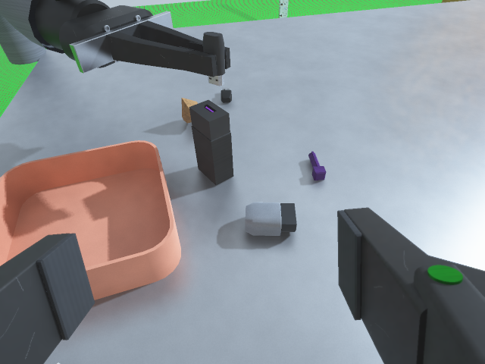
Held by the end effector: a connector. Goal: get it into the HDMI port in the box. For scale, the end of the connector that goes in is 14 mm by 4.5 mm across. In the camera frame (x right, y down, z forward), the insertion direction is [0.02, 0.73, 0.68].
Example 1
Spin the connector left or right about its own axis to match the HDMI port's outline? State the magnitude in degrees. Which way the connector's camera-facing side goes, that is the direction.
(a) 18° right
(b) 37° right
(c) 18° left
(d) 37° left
c
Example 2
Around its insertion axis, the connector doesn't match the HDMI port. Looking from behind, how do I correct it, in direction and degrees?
Clockwise by 18°
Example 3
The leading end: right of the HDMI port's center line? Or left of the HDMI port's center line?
Right
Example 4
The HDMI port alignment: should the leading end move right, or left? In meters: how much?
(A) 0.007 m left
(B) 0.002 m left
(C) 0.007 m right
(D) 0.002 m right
A
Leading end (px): (215, 83)
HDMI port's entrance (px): (209, 108)
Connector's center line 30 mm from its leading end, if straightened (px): (212, 44)
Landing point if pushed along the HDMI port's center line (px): (217, 107)
